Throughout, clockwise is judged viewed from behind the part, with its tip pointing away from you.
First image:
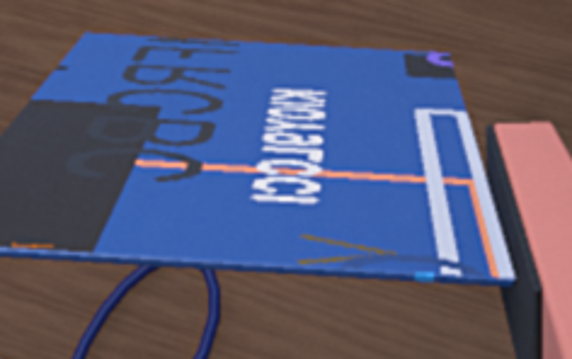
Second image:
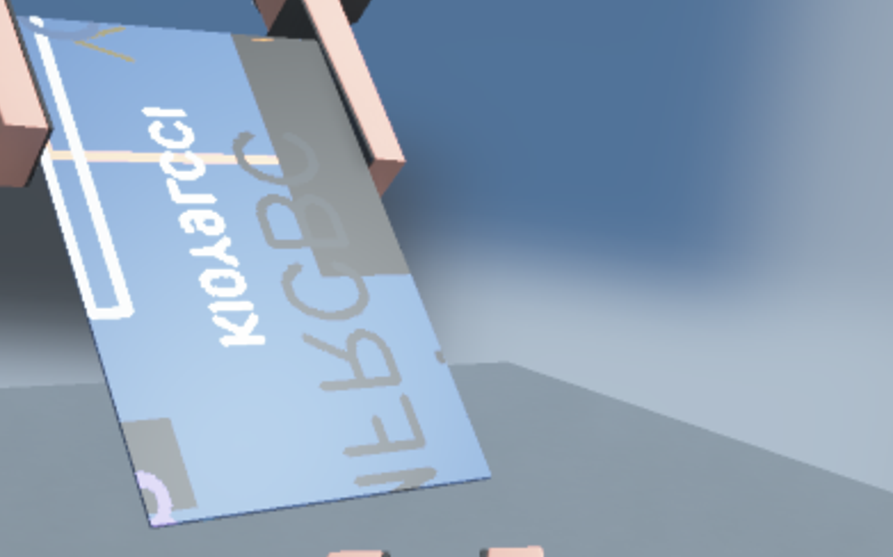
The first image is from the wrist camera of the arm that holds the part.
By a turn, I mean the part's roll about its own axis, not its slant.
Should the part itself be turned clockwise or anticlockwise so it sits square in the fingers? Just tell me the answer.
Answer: Anticlockwise
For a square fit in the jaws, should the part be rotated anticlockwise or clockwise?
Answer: Anticlockwise
